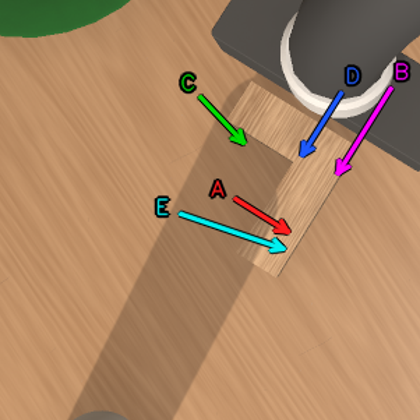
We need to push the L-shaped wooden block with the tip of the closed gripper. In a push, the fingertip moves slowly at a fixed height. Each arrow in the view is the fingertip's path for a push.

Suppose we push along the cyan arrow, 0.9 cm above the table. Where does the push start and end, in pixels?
From (180, 213) to (283, 248)

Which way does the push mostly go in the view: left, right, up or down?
right

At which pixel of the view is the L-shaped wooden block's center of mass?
(289, 174)

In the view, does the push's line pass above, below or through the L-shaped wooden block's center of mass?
Below it

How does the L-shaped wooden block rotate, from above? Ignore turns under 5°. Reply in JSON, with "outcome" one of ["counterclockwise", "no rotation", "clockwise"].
{"outcome": "counterclockwise"}
